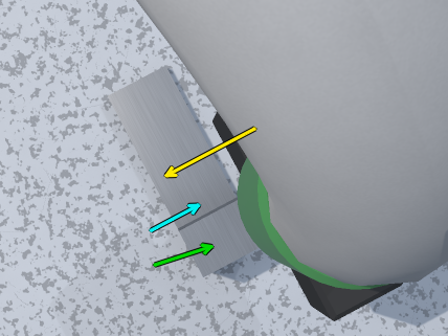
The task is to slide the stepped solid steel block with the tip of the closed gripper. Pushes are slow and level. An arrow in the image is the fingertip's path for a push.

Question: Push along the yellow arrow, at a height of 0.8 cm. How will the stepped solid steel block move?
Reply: It slides, and turns counterclockwise by about 35° (seen from above).
